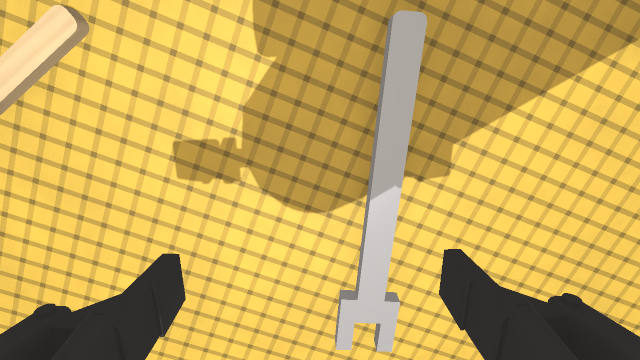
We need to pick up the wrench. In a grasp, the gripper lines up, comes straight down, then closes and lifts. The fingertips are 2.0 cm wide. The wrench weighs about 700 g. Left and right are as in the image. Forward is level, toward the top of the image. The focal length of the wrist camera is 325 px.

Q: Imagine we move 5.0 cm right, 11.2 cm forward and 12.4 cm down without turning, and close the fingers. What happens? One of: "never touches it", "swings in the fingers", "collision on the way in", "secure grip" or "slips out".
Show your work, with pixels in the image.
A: Open fingertips: (312, 14) and (462, 14)
Their height above the table: 0.8 cm
Way in: clear.
The fingers overlap it by 0.5 cm from their tips.
Width at the pads: 2.2 cm
Once gripped, the pads press on it head-on.
Weight: about 700 g
Center of mass: (380, 219), 14.2 cm horizontally from the middle of where it's gripped
That's more twist than the pads can resist.
Answer: swings in the fingers
